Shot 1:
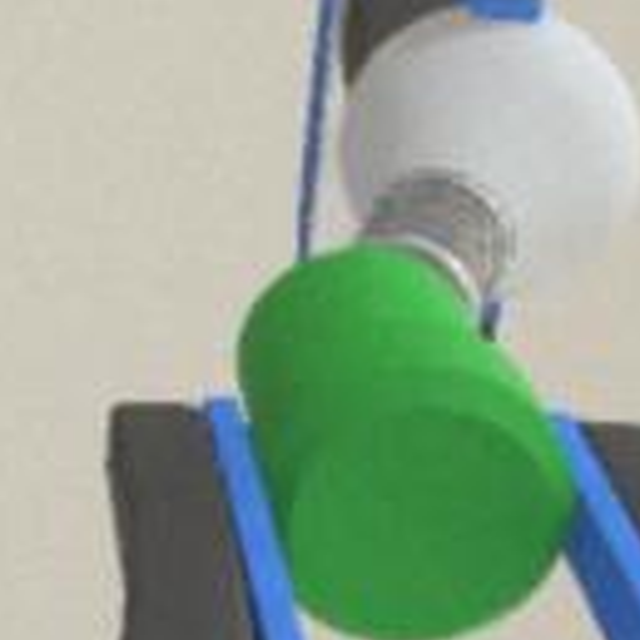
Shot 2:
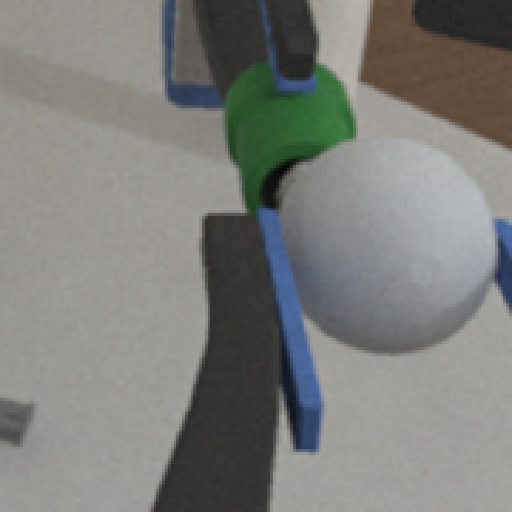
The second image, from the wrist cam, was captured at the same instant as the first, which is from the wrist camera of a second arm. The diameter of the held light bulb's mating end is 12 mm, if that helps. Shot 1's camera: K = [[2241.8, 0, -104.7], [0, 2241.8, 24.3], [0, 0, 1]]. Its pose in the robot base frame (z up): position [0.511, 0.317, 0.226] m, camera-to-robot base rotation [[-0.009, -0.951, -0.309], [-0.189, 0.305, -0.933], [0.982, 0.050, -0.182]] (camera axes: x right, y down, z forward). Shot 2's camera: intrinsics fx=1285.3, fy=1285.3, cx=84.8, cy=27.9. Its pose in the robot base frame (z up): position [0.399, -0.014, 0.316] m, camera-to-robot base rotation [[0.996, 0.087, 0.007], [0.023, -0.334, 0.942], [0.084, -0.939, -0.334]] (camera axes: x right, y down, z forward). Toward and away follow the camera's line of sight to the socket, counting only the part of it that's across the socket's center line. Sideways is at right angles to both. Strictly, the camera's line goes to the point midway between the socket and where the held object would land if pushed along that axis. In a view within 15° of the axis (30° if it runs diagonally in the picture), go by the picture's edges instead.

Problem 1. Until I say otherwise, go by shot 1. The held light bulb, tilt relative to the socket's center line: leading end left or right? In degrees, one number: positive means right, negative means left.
-27.2
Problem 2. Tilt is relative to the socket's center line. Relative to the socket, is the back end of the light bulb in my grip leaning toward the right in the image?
Yes
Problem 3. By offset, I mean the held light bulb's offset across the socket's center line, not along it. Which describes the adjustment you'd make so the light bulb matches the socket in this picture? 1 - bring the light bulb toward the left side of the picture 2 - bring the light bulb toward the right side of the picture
1
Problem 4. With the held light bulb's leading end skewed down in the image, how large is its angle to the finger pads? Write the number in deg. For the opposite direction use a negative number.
8.2
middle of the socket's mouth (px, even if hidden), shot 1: [354, 356]
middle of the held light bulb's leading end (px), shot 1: [402, 303]
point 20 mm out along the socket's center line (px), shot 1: [311, 247]
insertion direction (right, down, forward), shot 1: [-0.01, 0.32, -0.95]
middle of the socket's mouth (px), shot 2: [301, 191]
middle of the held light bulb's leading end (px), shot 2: [315, 200]
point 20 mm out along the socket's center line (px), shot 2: [318, 279]
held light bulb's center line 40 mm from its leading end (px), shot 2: [425, 269]
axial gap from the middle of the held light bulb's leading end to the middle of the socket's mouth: 9 mm
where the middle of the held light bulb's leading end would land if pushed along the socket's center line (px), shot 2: [307, 162]
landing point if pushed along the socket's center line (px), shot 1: [426, 355]
